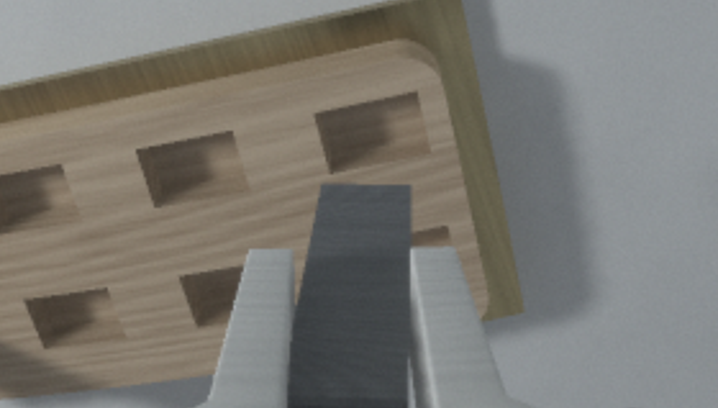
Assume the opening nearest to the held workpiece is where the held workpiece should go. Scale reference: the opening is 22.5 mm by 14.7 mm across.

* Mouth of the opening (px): (372, 133)
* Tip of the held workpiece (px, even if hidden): (366, 202)
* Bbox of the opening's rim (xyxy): [313, 91, 431, 174]
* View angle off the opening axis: 22°
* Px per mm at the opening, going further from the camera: 4.3
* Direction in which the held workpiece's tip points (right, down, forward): [0.04, -0.25, 0.97]
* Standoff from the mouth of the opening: 38 mm
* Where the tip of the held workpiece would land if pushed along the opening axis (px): (367, 122)
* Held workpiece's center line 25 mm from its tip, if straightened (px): (366, 273)

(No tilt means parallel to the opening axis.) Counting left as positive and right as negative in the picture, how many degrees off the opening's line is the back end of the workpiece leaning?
3°

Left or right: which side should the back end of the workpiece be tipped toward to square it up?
Right

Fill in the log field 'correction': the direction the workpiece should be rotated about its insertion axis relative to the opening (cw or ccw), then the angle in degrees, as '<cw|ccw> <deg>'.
ccw 13

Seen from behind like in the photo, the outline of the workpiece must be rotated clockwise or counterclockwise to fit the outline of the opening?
counterclockwise

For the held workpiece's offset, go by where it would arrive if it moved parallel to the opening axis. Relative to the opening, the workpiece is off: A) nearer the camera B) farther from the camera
A

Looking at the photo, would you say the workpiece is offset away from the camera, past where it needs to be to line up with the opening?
No
